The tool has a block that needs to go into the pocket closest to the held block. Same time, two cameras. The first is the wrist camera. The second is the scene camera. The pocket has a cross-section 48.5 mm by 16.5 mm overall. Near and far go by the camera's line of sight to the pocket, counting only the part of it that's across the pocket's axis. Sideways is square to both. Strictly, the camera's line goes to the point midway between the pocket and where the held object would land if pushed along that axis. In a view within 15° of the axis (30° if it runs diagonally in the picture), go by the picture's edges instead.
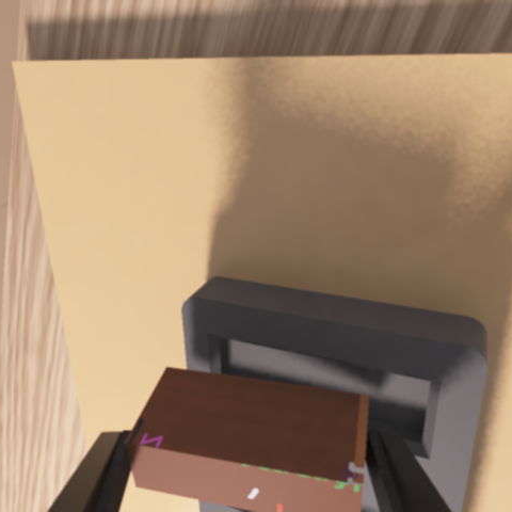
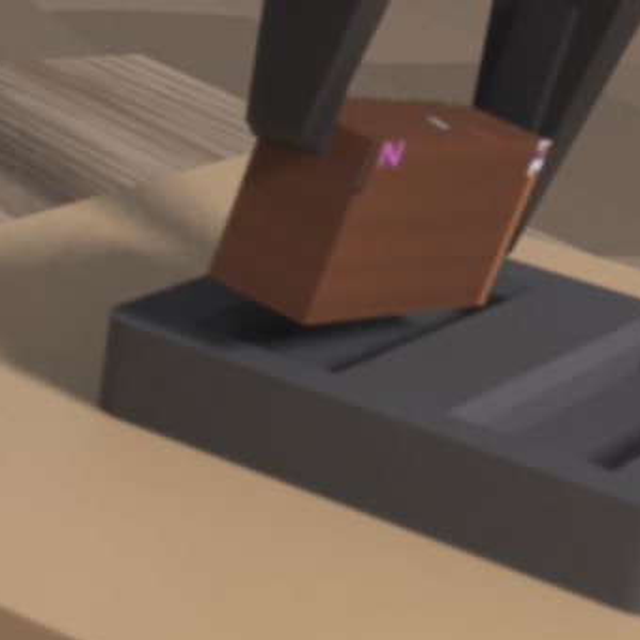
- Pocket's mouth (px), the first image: (313, 393)
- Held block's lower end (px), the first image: (264, 402)
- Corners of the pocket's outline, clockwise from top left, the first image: (215, 341), (429, 387), (421, 450), (218, 397)
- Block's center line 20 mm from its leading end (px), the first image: (241, 477)
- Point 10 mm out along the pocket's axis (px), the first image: (299, 421)
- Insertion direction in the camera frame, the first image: [0.39, -0.37, 0.84]
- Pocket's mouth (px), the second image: (371, 304)
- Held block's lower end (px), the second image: (351, 290)
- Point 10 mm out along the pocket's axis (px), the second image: (386, 227)
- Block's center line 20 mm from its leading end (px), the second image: (412, 134)
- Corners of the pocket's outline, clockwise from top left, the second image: (211, 324), (408, 251), (519, 285), (329, 365)
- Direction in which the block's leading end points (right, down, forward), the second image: [-0.29, 0.88, 0.38]
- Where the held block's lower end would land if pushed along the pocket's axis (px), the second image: (345, 325)
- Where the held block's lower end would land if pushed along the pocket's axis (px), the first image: (271, 390)
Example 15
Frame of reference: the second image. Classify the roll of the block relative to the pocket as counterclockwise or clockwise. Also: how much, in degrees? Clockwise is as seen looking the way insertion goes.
Clockwise, 1°
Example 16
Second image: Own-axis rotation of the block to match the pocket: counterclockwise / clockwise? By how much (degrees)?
Counterclockwise, 1°
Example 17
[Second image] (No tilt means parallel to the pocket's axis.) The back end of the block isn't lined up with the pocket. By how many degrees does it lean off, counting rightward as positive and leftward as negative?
+11°
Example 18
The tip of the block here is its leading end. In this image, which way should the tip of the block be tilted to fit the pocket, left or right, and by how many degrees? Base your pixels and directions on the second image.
Right, 11 degrees
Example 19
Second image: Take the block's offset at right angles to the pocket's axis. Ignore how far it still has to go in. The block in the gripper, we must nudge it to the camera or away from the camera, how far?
Away from the camera, 10.1 mm.
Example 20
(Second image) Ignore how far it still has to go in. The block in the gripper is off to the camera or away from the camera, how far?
To the camera, 10.1 mm.
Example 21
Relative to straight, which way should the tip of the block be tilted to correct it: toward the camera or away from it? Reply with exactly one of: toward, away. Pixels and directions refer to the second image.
away
